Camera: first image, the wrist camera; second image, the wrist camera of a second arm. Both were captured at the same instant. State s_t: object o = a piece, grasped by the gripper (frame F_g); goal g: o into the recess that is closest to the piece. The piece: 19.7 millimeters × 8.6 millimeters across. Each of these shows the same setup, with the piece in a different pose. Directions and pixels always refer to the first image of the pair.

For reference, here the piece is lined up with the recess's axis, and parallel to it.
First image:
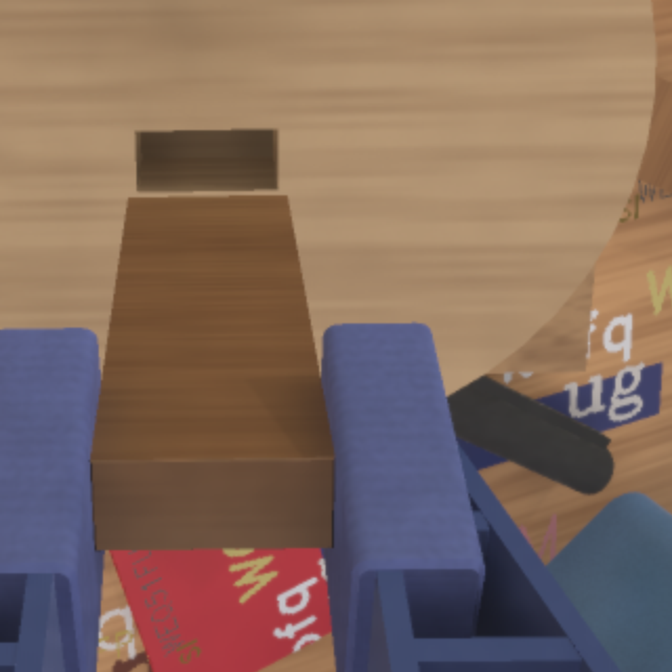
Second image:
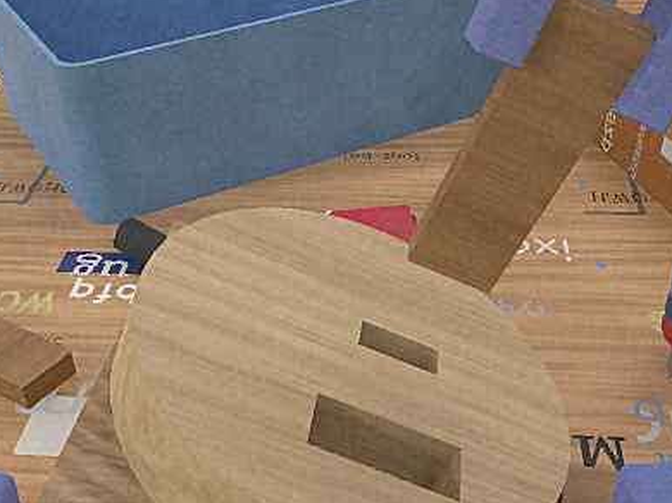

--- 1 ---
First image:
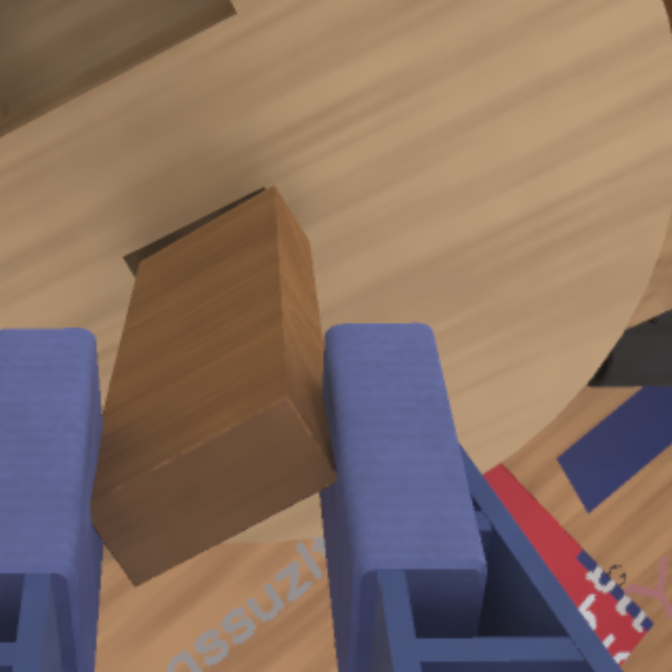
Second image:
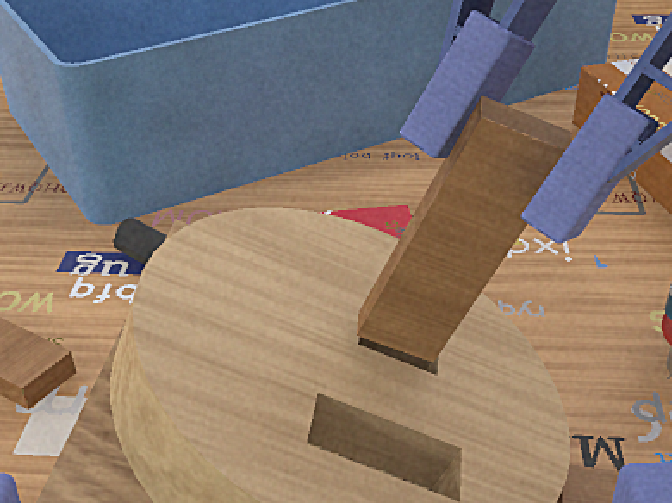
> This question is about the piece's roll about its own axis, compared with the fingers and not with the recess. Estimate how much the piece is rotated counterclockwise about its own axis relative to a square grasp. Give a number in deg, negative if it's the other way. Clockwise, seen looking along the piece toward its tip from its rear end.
31
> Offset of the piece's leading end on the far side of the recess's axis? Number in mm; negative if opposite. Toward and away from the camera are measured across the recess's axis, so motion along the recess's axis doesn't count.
-1.1
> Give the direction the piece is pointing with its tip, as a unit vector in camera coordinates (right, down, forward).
[0.05, -0.27, 0.96]

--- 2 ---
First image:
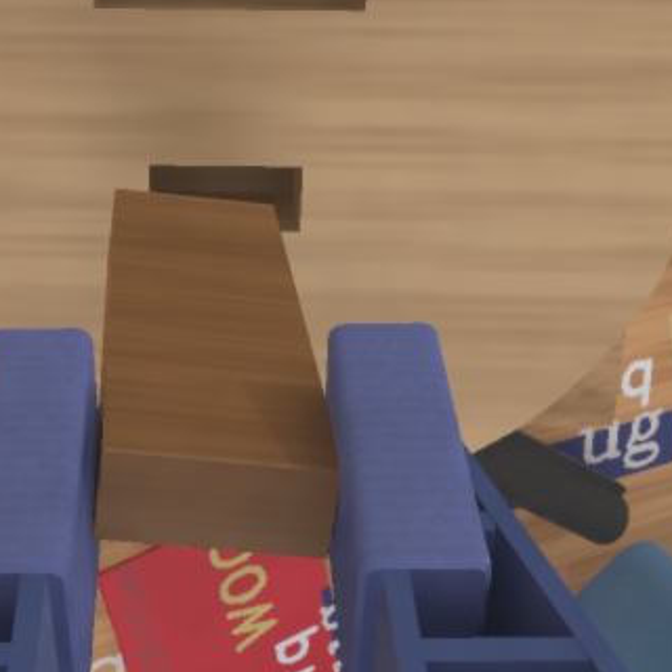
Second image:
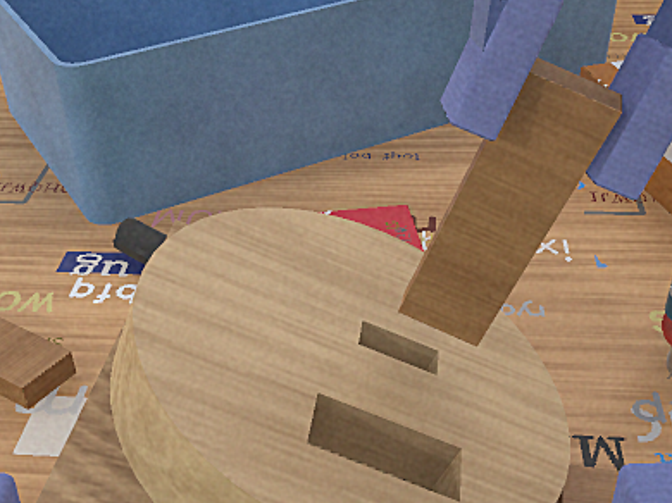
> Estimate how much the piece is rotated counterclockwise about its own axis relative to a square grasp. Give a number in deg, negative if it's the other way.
-8
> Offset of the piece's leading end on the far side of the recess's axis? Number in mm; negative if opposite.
-0.8
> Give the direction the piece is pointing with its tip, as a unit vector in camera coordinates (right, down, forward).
[-0.03, -0.34, 0.94]
